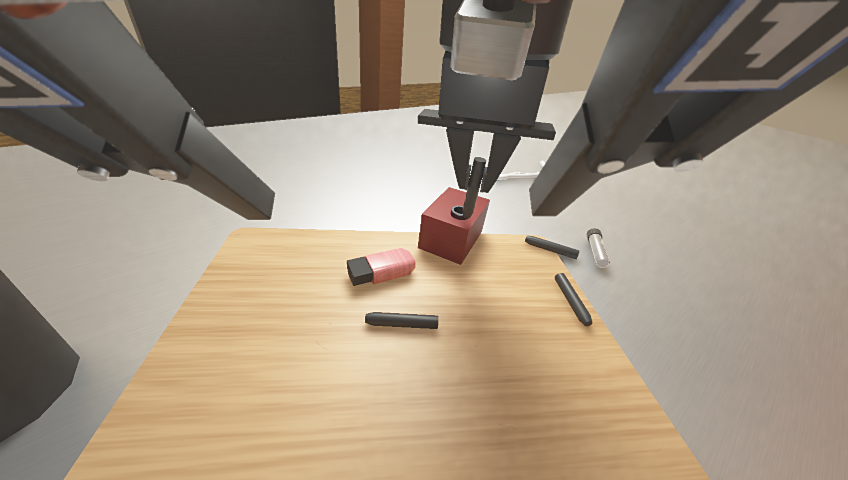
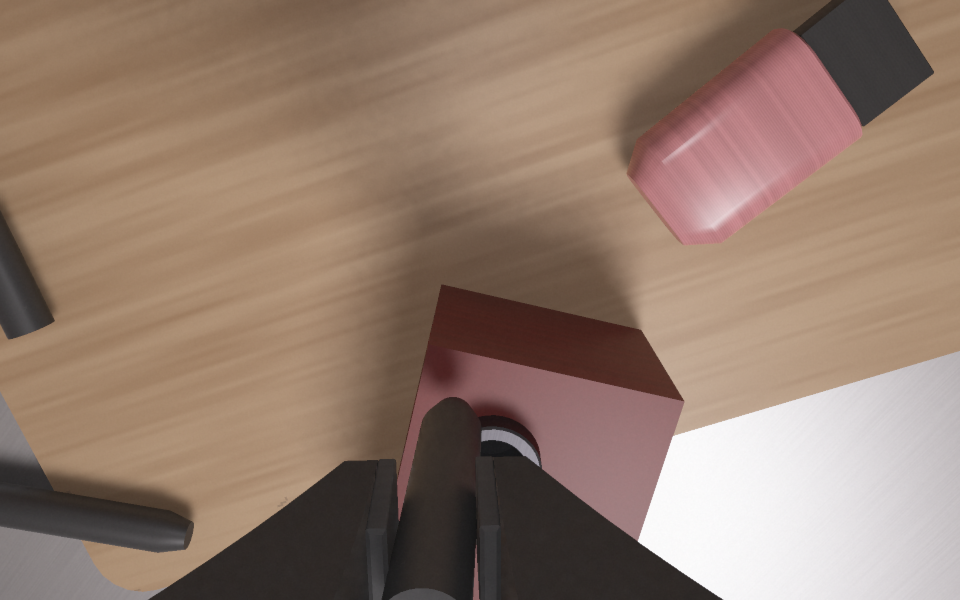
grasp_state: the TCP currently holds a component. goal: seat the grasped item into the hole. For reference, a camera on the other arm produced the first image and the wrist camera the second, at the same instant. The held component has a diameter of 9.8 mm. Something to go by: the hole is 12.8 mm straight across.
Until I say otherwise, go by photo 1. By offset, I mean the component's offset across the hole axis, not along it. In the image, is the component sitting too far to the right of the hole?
Yes

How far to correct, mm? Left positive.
6 mm

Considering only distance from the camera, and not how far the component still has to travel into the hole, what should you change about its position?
Move it farther from the camera

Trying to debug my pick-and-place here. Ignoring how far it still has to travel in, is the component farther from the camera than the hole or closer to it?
Closer
